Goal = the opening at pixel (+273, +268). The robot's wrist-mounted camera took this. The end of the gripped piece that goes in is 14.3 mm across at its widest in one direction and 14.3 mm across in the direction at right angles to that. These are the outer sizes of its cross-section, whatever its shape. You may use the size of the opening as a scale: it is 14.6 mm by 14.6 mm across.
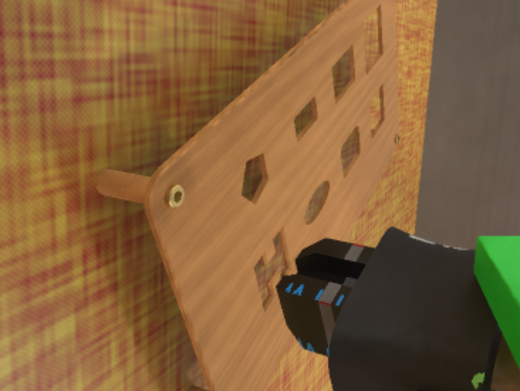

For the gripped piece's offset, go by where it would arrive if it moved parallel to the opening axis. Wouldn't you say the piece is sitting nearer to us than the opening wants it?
Yes

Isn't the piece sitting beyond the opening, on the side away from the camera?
No

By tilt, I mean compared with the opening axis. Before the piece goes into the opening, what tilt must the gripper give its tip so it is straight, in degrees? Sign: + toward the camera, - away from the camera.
+5°

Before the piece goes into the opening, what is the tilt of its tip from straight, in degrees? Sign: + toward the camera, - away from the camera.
-5°

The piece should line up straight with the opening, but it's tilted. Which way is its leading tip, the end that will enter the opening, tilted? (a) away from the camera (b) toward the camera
a
